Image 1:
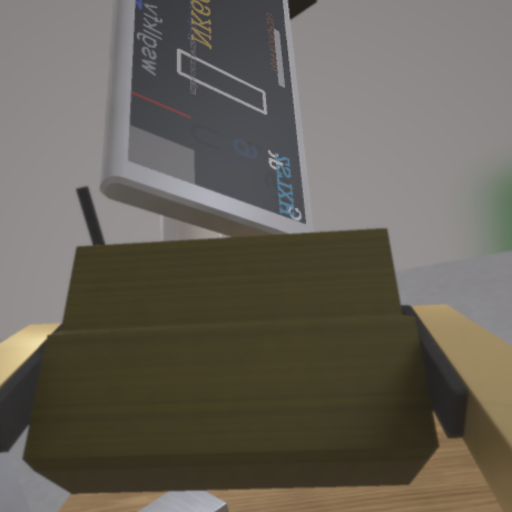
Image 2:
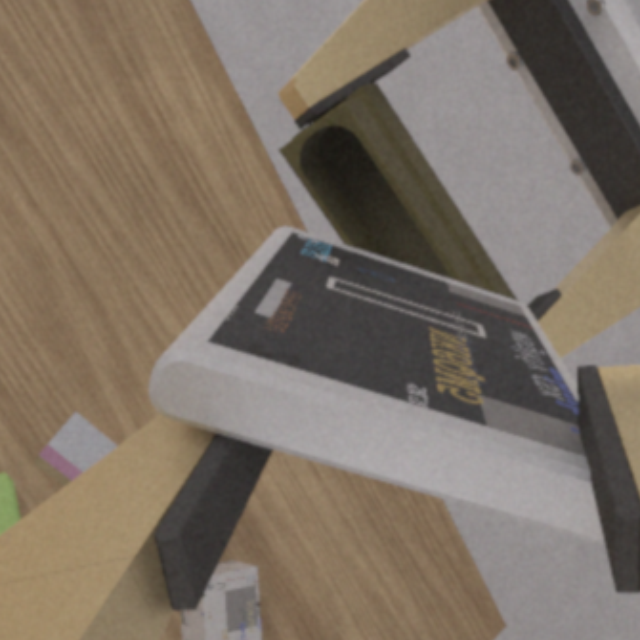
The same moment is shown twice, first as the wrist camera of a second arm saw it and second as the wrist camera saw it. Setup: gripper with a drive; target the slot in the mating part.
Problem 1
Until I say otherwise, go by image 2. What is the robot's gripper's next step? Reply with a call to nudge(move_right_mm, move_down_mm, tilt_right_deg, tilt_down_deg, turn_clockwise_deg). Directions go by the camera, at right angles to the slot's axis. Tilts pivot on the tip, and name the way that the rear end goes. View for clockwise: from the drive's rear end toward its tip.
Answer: nudge(-1.7, -2.8, -7, 3, 38)

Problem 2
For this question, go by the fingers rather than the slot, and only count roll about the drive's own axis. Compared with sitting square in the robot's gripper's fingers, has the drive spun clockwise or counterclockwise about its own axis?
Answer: Clockwise

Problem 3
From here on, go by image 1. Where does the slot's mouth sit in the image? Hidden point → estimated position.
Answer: (232, 260)

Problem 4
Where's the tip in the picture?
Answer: (217, 224)

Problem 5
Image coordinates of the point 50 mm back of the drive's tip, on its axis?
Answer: (212, 54)

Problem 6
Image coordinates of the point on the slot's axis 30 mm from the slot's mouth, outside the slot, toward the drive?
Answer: (233, 156)

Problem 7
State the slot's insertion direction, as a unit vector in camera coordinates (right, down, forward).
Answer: [0.01, 0.87, -0.49]

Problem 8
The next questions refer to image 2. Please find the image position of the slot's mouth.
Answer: (399, 256)

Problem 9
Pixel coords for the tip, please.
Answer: (401, 283)

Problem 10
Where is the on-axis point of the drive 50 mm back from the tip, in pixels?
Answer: (404, 353)

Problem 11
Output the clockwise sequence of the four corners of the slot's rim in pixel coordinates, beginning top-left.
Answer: (288, 152), (342, 113), (503, 354), (450, 386)

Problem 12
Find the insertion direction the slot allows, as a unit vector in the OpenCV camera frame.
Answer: [0.08, -0.37, 0.93]

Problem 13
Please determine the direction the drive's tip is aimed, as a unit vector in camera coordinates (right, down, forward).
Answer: [-0.04, -0.33, 0.94]

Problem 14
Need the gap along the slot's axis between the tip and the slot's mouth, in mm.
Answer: 10.0 mm

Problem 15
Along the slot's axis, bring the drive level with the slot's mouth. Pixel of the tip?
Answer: (407, 271)

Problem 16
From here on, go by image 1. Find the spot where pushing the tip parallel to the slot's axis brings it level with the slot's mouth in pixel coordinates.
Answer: (217, 262)

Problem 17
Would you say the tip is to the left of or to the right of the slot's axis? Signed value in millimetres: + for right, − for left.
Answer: -3.2

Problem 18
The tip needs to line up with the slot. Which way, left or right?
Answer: Right
